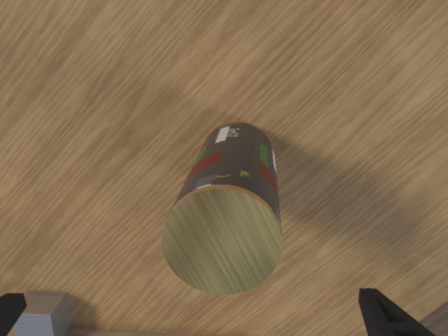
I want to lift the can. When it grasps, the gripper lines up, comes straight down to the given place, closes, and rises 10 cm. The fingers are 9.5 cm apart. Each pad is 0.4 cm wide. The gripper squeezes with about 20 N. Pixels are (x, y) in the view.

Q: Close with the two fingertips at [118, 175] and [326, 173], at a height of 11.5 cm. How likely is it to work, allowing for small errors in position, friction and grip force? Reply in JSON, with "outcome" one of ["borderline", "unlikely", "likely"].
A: {"outcome": "unlikely"}
